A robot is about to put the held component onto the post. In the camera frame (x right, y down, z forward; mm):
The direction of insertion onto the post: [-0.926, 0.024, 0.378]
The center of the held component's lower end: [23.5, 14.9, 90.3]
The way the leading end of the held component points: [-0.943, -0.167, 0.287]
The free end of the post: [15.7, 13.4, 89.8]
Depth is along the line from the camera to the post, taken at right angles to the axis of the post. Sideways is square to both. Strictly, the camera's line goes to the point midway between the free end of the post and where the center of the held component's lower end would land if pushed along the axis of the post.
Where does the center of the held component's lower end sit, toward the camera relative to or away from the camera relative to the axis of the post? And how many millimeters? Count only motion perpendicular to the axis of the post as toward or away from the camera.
away, 3.6 mm
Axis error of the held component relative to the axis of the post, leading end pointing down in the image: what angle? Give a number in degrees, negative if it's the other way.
-10.0
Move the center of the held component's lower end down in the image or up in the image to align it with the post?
up
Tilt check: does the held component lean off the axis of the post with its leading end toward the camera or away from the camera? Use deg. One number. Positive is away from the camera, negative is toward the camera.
-6.9
